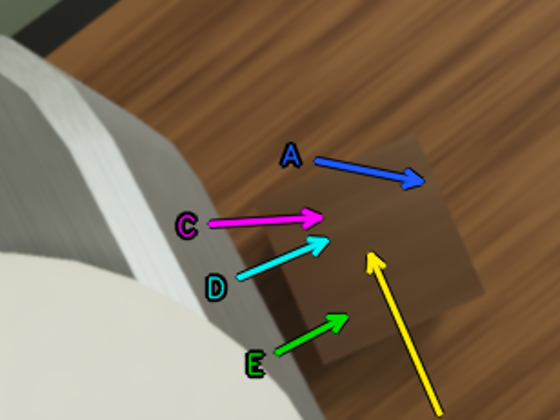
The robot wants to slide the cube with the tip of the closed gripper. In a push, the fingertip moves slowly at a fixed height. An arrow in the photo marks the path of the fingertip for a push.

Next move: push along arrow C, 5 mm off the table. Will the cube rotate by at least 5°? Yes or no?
Yes

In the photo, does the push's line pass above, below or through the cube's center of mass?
Above it

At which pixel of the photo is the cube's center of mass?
(369, 250)

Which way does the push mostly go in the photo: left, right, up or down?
right

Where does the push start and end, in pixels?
From (211, 224) to (319, 217)
